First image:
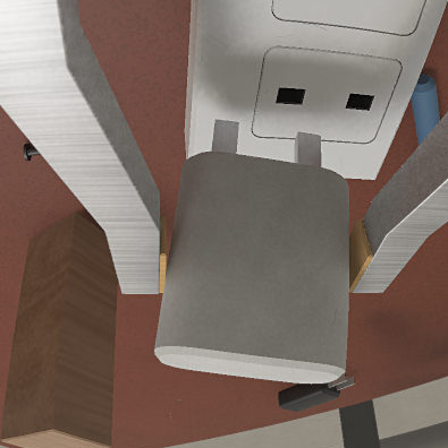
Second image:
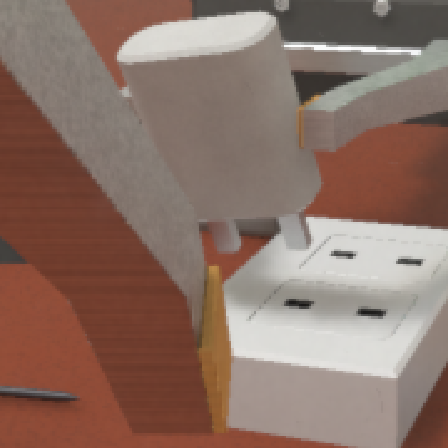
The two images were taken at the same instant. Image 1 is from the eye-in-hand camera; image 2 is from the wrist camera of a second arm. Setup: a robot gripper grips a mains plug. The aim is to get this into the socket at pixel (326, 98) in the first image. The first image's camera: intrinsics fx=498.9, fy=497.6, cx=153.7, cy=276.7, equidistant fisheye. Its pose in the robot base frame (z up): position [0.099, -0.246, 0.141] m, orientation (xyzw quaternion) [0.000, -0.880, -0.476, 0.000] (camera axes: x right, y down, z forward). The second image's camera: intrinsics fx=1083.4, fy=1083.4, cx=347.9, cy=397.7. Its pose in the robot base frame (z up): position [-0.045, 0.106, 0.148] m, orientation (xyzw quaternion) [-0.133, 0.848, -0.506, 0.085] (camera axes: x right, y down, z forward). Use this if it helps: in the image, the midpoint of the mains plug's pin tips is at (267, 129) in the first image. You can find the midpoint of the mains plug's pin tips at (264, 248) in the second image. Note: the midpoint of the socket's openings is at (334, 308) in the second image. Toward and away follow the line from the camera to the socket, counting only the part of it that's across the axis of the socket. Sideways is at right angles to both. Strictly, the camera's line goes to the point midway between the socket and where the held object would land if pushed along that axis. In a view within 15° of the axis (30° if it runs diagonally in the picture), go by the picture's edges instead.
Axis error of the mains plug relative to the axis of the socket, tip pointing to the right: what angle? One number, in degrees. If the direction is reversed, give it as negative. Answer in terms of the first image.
14
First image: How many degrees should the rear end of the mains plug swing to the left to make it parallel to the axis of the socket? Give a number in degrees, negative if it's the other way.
-14
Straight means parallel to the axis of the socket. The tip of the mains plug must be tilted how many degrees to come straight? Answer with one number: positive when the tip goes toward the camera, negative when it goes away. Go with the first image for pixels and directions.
-9°
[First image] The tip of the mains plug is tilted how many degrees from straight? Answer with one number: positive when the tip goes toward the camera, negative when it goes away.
+9°
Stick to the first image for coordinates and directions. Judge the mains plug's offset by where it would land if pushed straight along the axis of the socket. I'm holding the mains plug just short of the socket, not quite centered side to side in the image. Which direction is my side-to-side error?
Leftward.
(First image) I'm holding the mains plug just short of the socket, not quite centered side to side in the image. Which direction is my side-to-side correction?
Rightward.
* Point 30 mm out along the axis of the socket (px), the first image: (353, 169)
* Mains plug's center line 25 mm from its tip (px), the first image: (262, 212)
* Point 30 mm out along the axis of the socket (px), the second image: (332, 206)
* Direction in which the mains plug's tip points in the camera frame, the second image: [0.23, 0.75, 0.62]
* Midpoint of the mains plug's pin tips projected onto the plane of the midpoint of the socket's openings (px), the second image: (267, 300)
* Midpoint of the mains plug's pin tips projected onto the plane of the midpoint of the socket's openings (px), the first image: (258, 95)
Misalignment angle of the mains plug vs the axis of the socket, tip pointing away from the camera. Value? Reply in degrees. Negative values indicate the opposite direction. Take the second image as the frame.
10
